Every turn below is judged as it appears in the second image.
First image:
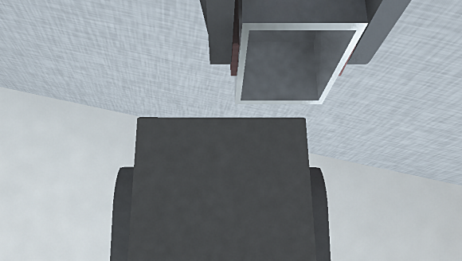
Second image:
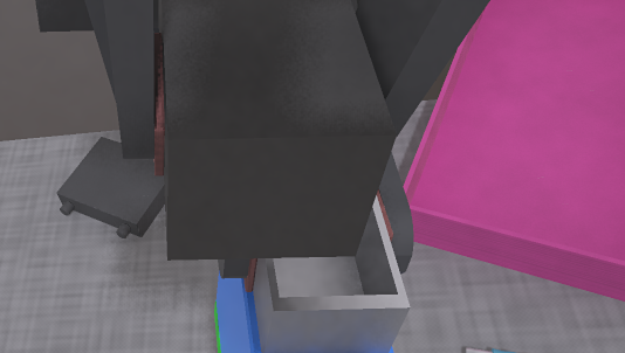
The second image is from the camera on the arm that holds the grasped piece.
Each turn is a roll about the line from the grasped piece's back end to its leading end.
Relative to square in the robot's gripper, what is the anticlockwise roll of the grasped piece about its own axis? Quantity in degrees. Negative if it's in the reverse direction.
0
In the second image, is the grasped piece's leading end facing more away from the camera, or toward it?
Away
